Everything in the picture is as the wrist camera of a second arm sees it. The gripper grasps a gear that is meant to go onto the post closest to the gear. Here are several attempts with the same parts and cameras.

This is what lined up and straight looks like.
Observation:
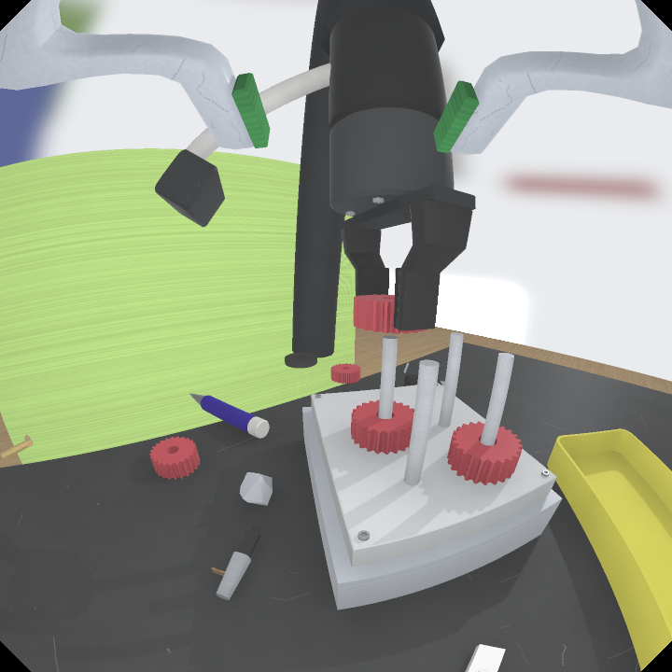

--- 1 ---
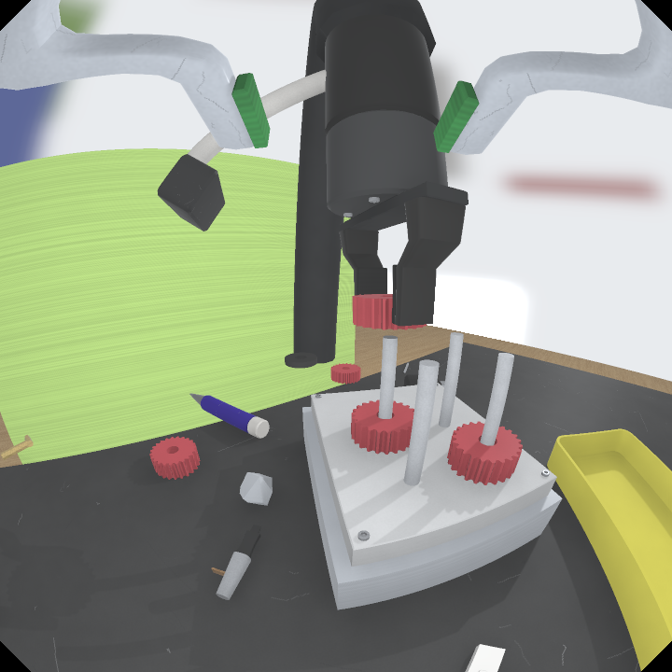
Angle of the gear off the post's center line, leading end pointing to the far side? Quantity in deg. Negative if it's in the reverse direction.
-1
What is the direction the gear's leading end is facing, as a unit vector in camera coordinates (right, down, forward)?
[0.02, 0.98, 0.21]

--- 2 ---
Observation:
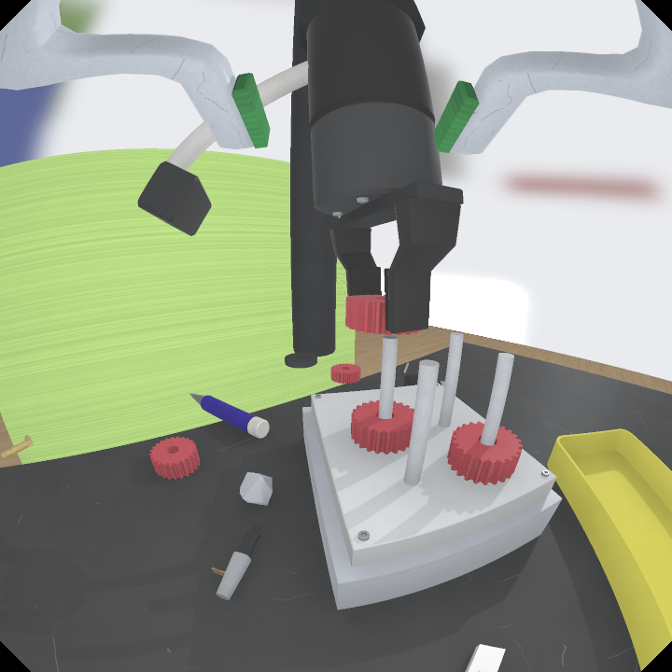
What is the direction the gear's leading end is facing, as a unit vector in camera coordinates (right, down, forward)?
[-0.02, 0.97, 0.24]

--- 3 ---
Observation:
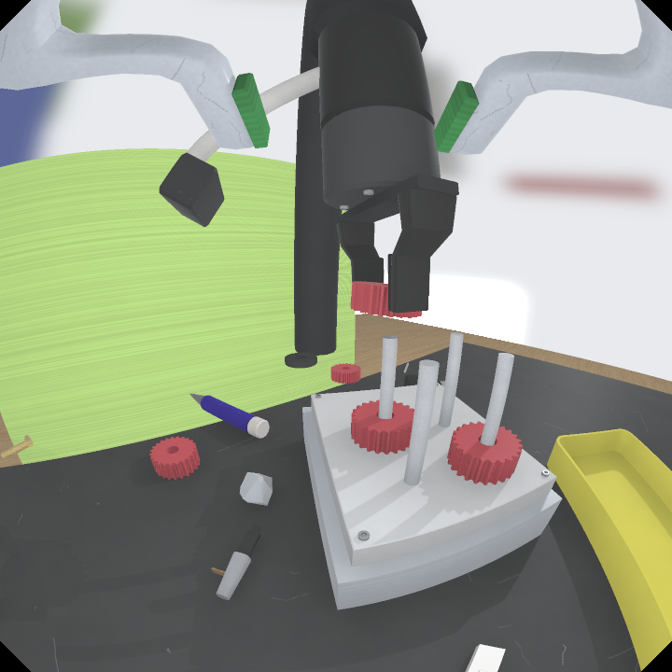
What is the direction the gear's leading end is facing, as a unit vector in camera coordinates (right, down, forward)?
[-0.07, 0.97, 0.25]

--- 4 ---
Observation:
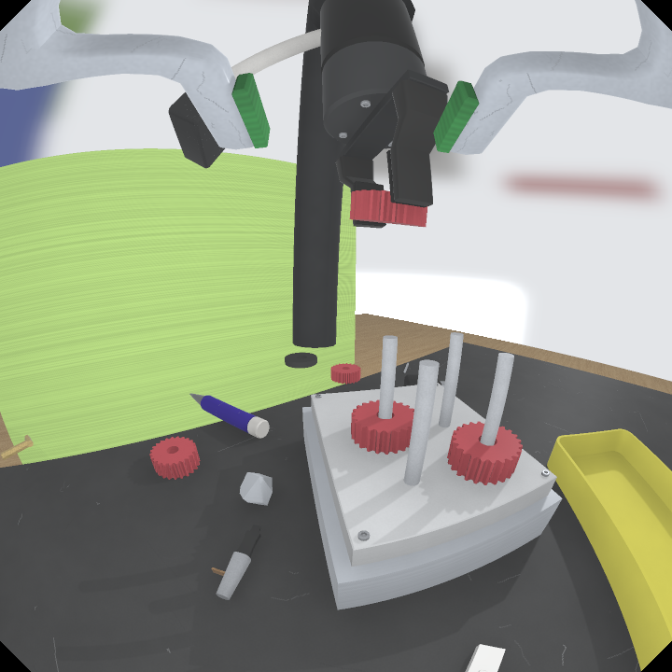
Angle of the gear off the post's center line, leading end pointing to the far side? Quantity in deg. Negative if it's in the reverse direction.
8
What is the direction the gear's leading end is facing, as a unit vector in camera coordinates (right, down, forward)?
[-0.06, 0.92, 0.38]

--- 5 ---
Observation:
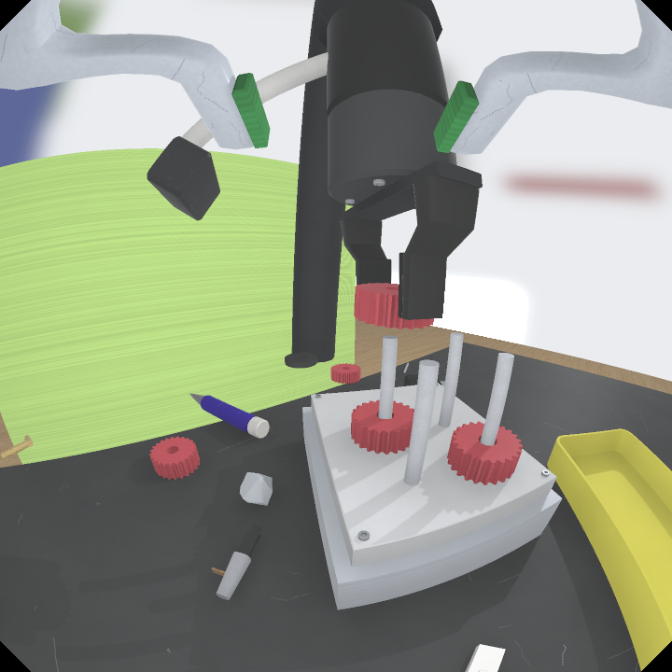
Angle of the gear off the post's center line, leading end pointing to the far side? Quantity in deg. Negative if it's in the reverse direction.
4
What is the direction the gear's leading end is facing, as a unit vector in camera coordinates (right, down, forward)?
[-0.03, 0.95, 0.32]

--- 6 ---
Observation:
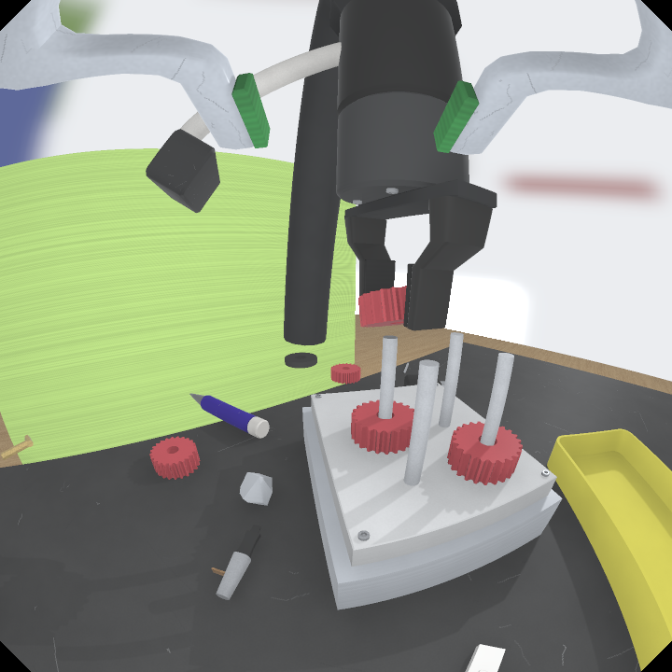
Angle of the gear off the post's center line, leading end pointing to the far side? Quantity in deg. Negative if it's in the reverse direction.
-14
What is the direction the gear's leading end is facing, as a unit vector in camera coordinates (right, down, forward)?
[0.10, 0.99, -0.04]
